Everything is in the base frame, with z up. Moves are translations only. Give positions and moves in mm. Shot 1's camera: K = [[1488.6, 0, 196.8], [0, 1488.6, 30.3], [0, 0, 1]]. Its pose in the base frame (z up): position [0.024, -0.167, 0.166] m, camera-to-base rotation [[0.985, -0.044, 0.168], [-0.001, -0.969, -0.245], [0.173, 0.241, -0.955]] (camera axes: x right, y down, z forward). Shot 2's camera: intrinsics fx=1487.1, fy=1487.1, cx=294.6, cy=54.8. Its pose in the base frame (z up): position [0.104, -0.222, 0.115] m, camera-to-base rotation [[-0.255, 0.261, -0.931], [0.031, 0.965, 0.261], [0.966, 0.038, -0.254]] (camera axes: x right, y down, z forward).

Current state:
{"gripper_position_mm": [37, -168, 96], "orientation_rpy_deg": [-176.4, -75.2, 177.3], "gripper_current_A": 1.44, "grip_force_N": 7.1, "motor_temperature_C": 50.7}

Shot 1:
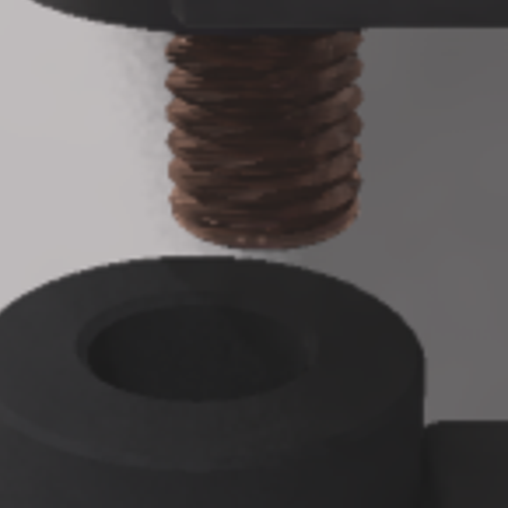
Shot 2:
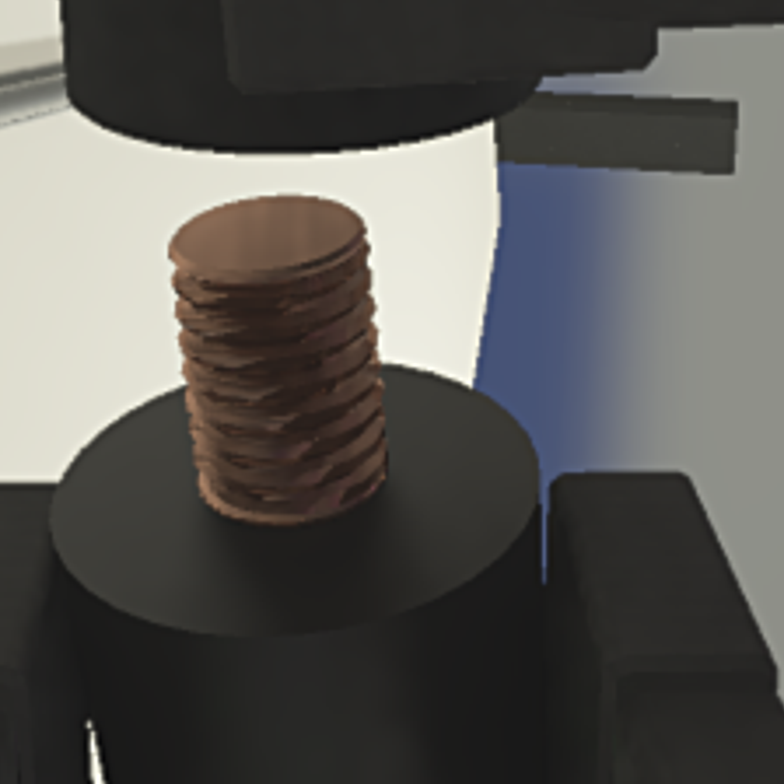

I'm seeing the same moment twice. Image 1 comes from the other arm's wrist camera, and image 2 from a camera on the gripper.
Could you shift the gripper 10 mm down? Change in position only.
[0, 0, -10]
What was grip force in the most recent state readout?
7.1 N
